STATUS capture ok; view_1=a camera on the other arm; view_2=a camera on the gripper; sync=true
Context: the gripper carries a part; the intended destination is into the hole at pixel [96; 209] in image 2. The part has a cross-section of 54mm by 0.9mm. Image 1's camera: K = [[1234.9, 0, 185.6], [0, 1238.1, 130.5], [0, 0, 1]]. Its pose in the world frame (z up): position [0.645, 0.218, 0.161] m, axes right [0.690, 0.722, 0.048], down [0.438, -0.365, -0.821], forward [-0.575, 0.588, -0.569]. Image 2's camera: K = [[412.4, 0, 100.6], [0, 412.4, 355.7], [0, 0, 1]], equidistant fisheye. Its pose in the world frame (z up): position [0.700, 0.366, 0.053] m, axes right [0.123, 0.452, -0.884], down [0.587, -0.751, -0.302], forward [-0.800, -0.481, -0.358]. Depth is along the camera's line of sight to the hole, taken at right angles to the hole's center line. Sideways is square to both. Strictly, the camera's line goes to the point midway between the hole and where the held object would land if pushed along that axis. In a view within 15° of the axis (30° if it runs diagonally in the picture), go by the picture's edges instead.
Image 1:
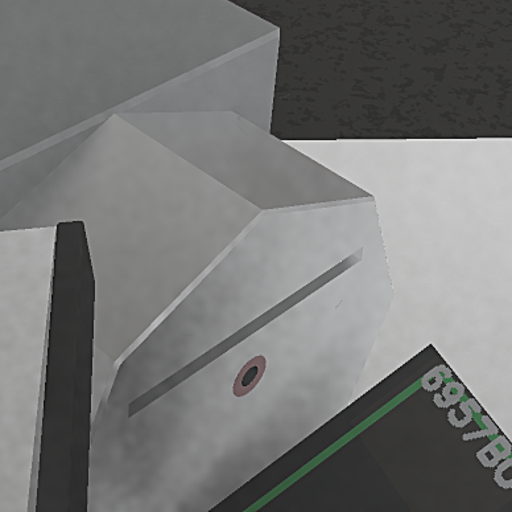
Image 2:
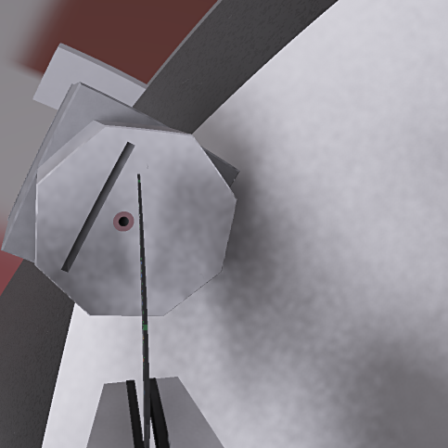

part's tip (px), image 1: (302, 441)
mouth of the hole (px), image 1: (255, 325)
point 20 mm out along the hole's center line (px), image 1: (347, 393)
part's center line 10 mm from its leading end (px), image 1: (331, 486)
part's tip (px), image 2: (140, 239)
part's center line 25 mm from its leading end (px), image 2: (142, 287)
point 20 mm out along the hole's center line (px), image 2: (103, 224)
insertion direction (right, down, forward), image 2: [-0.13, -0.58, 0.80]
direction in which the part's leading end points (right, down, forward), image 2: [0.04, -0.81, 0.58]
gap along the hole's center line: 13.2 mm
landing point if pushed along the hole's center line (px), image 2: (133, 227)
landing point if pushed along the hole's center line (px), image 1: (245, 397)
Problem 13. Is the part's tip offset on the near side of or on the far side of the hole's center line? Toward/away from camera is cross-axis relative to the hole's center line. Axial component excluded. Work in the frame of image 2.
far side
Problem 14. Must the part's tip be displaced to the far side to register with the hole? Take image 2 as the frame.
no
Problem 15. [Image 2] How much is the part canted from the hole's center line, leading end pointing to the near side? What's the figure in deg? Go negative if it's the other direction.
12.3
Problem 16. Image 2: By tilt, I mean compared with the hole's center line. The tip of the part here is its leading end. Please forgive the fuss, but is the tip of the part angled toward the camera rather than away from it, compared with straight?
Yes
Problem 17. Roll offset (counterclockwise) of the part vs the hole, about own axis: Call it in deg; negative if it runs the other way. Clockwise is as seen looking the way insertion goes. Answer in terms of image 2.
32.8
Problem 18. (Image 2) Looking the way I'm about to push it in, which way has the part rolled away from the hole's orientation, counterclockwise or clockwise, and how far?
Counterclockwise, 32.8°.
